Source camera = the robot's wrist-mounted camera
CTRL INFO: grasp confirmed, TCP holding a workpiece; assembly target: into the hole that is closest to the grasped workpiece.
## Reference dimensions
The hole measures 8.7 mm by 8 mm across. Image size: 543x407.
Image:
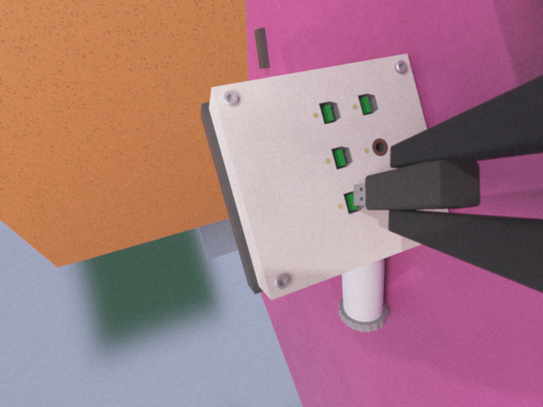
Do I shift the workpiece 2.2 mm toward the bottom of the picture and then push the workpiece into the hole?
Not yet. Turn the workpiece 16.1° anticlockwise, as seen from its tail end. Then make that move, and push it straight in.

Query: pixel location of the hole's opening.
x=354, y=201

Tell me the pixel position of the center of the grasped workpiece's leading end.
x=361, y=195

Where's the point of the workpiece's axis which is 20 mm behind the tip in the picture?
x=395, y=191

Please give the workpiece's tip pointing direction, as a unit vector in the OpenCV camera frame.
[-0.25, 0.04, 0.97]

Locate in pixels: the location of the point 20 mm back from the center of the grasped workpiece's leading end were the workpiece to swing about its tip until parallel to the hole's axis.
x=395, y=191

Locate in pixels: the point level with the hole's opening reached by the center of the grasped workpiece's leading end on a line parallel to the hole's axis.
x=354, y=196

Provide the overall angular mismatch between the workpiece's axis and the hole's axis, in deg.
0.0
